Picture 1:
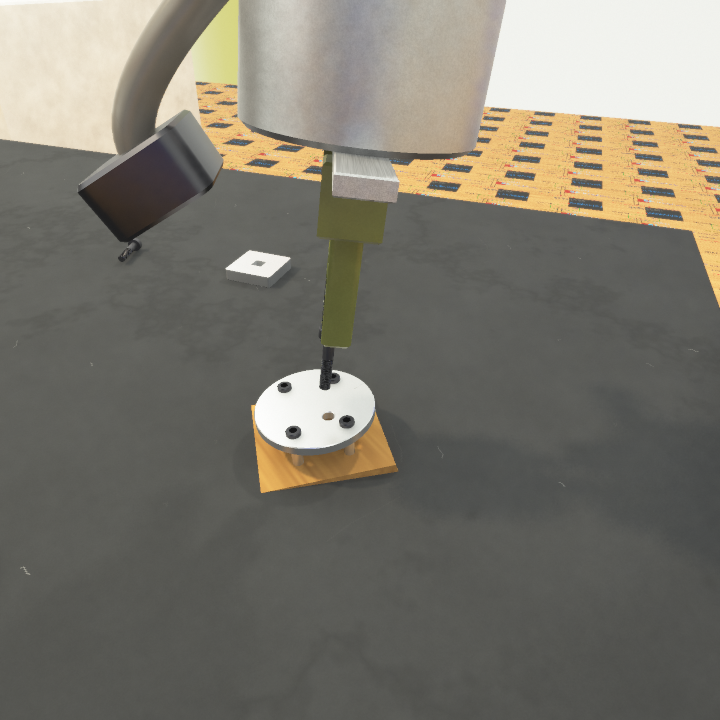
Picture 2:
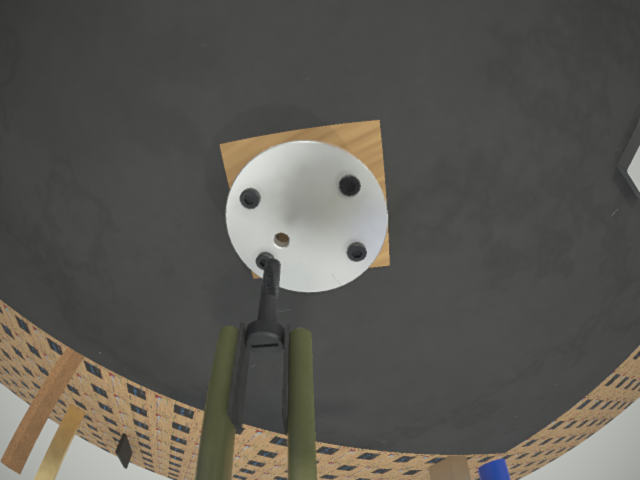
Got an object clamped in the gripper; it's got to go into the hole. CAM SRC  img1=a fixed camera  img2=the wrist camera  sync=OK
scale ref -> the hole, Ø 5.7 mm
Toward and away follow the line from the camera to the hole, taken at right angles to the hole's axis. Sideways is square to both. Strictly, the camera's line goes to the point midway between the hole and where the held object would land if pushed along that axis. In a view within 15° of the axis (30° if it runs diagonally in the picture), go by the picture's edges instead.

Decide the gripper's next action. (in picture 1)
Swing the object's rear end 11° left and 5° to the near side, pivoting on its tip. Then slide it straight in.
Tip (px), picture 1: [324, 387]
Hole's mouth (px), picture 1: [328, 415]
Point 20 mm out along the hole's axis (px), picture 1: [324, 380]
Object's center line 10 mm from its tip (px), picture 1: [326, 367]
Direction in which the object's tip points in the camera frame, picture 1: [-0.12, 0.86, 0.49]
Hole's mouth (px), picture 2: [281, 240]
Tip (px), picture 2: [272, 264]
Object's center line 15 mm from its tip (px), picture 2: [268, 301]
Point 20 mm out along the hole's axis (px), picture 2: [270, 271]
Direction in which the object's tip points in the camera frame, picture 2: [-0.04, -0.59, 0.81]
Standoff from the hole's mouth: 16.3 mm
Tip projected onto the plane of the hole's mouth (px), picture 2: [281, 240]
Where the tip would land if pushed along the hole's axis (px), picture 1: [327, 415]
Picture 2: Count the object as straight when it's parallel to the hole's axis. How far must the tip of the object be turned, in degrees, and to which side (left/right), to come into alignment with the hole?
9 degrees, right
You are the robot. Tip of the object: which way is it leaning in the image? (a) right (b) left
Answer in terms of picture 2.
b
